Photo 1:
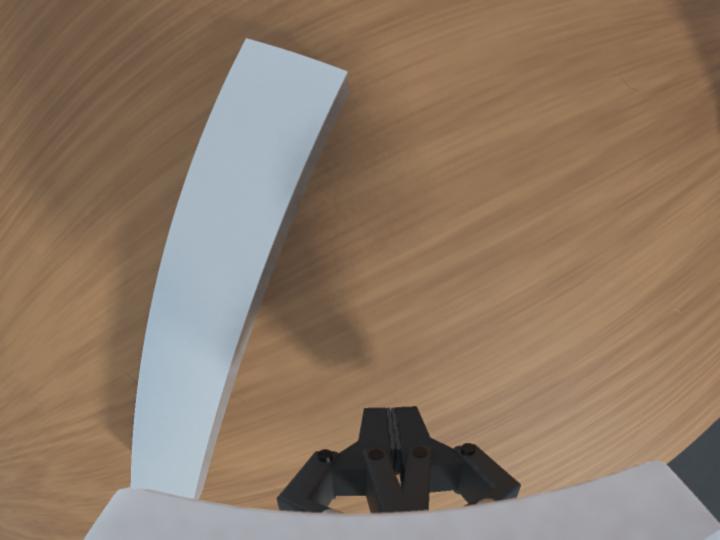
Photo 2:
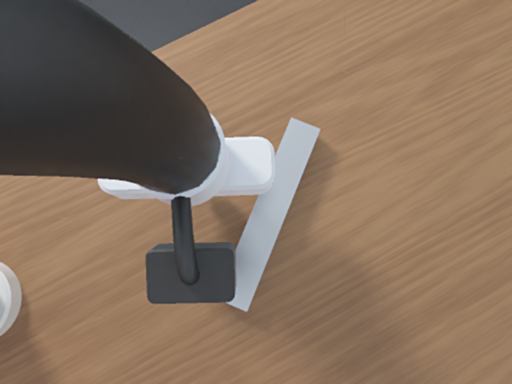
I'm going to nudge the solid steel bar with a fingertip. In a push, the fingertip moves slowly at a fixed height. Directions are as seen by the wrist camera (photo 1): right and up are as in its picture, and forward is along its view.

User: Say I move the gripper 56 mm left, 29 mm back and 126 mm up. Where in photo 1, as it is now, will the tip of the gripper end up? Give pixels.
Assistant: (224, 58)

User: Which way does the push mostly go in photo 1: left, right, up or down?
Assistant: up

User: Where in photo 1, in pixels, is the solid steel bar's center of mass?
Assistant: (198, 337)

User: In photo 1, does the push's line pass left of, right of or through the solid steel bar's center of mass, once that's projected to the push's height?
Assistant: Right of it

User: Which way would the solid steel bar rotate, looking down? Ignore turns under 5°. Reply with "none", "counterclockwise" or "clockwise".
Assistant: counterclockwise

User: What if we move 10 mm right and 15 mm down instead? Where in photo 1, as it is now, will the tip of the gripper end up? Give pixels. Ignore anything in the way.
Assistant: (413, 453)

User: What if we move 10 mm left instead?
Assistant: (363, 420)

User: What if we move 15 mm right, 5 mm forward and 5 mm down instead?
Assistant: (427, 424)
